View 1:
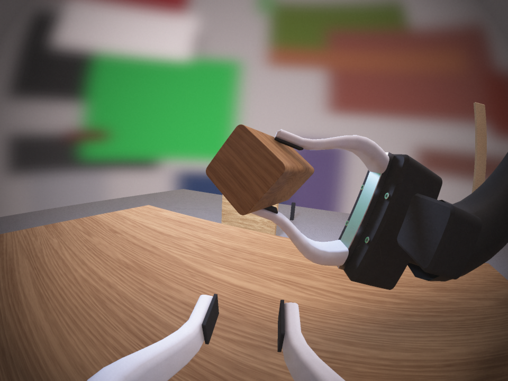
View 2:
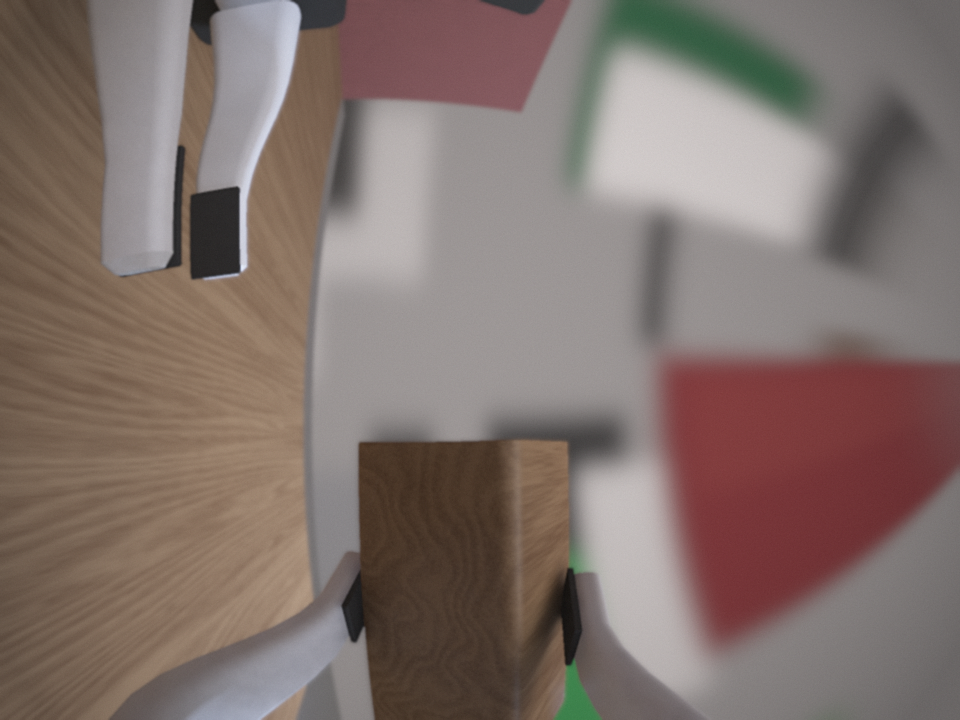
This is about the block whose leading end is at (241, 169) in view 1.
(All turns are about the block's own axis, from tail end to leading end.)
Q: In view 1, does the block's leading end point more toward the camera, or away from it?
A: toward
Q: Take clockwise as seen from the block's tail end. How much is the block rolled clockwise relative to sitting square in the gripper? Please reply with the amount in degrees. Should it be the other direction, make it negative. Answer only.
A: -22
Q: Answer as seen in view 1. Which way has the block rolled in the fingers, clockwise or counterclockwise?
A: clockwise
